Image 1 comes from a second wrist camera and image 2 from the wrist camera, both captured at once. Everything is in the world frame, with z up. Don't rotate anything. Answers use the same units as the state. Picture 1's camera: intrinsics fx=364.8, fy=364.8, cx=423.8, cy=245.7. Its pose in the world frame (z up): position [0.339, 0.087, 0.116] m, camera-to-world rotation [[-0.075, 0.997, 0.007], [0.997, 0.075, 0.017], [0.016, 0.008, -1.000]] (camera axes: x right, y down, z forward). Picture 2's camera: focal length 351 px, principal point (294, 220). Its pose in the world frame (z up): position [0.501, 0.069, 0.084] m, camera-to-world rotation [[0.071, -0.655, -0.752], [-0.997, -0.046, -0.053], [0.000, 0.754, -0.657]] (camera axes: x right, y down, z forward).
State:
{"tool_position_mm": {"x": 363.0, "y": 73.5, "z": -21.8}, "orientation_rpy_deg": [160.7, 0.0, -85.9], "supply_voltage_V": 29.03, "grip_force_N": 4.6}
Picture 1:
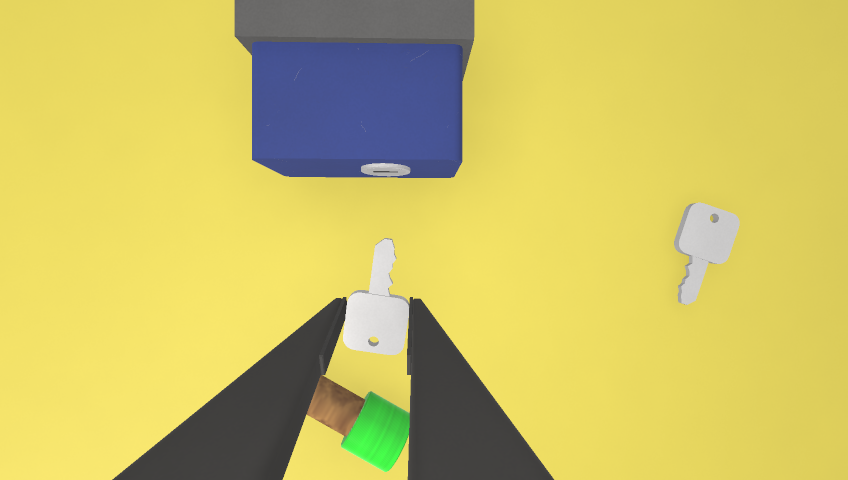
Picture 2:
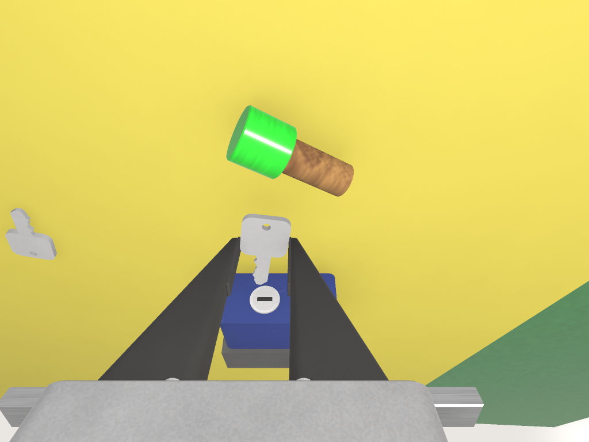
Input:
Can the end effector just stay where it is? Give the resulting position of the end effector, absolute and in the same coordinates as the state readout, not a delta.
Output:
{"x": 363.0, "y": 73.5, "z": -21.8}
